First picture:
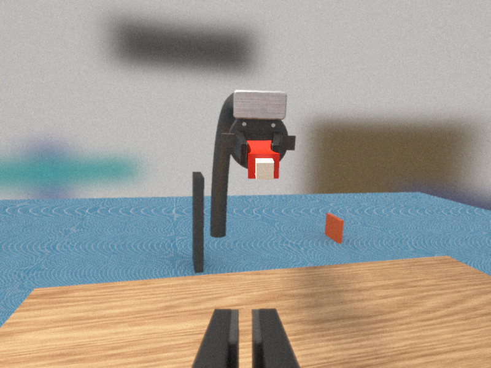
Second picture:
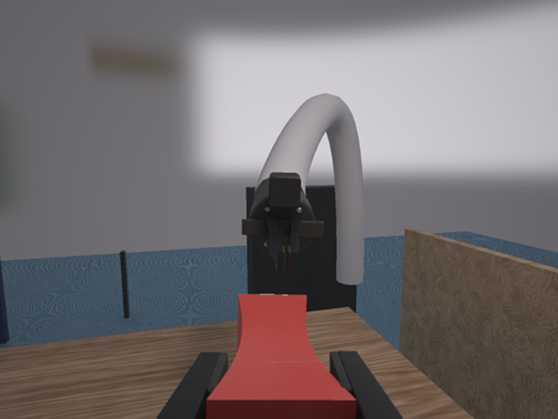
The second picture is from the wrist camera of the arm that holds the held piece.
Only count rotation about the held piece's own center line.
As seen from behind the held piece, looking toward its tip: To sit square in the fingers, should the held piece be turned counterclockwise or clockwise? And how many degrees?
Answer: counterclockwise, 2 deg

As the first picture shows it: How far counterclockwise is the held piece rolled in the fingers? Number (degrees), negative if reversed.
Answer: 2

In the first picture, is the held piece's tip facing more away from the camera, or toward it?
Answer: toward
